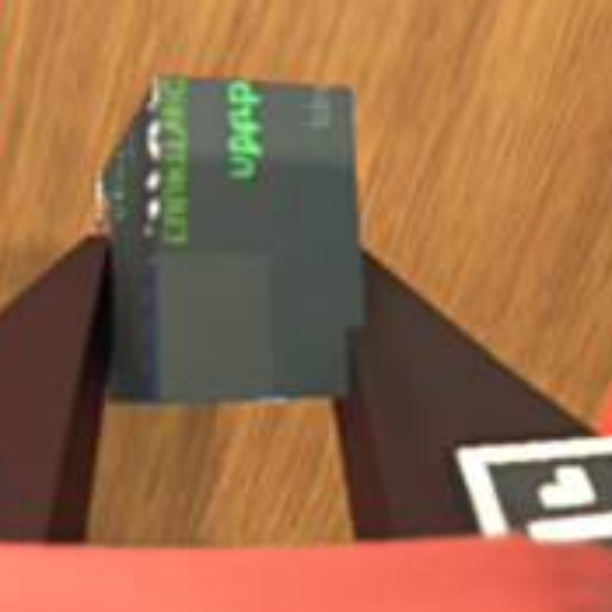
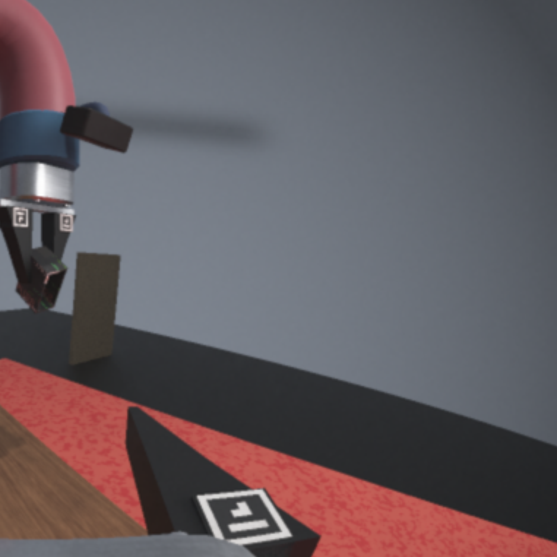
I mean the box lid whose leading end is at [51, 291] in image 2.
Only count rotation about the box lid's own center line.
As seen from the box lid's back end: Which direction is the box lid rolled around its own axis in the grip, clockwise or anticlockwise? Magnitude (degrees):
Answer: Clockwise, 14°
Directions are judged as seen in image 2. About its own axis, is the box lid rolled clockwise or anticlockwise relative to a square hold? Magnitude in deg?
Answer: Anticlockwise, 14°
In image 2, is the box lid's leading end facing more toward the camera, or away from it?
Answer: Toward
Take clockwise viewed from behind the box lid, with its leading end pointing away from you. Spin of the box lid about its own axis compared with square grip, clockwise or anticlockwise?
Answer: Clockwise
